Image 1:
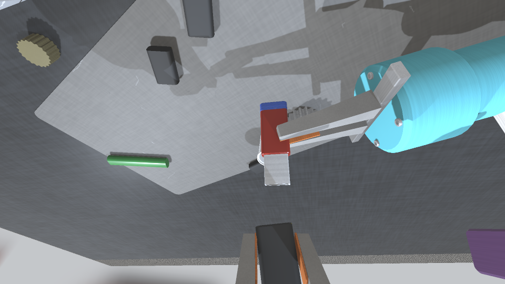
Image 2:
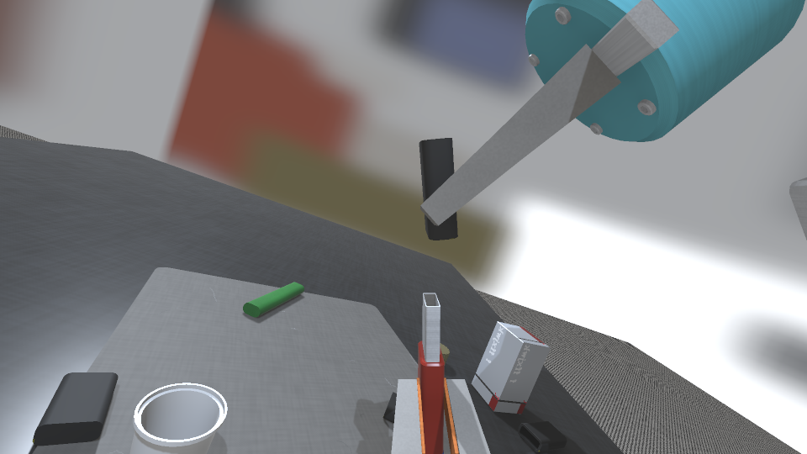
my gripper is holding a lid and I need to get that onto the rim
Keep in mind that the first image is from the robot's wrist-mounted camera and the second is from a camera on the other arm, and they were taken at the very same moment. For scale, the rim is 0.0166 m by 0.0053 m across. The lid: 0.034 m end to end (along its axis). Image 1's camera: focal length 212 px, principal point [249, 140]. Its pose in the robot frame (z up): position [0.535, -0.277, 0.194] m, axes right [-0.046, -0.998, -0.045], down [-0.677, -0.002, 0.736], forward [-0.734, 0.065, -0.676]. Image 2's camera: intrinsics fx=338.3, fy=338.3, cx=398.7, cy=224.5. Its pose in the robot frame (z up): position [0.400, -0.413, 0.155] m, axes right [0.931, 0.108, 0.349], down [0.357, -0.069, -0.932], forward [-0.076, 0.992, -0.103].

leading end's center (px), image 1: [273, 224]
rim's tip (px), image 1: [277, 184]
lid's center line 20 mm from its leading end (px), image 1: [278, 261]
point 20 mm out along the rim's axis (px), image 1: [279, 216]
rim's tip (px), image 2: [431, 299]
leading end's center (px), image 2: [440, 233]
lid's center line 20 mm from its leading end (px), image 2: [437, 180]
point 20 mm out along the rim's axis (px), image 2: [431, 247]
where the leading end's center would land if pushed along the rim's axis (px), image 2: [440, 296]
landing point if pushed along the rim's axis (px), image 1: [271, 183]

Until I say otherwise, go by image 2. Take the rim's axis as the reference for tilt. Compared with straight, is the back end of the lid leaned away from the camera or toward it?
Toward the camera

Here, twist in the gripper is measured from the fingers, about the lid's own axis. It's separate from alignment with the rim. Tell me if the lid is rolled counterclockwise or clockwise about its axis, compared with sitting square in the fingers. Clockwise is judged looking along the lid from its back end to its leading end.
counterclockwise

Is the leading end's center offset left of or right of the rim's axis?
right

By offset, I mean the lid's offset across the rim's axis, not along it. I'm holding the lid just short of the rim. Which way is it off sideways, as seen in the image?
Right.

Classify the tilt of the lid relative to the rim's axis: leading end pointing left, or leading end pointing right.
right

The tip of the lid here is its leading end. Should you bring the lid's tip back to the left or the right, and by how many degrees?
The left, 4°

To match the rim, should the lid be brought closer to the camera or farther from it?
Closer

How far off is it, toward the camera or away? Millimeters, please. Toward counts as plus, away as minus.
-3.8 mm
